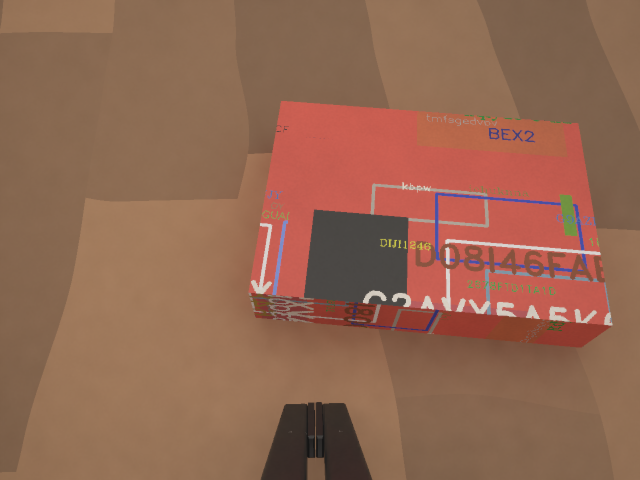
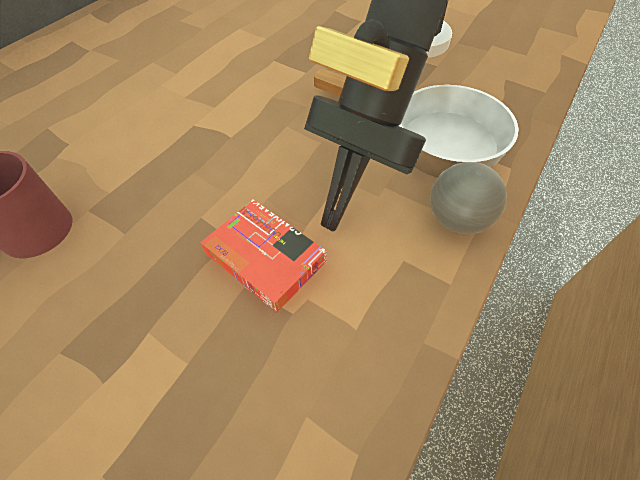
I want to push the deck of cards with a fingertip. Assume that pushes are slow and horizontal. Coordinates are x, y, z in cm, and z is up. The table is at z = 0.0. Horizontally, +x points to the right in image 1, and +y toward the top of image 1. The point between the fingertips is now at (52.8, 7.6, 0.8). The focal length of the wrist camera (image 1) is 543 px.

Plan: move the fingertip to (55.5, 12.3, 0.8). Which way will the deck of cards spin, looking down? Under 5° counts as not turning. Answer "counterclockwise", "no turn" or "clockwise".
no turn

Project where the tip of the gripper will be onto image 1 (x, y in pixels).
(404, 251)

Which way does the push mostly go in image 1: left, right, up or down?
up
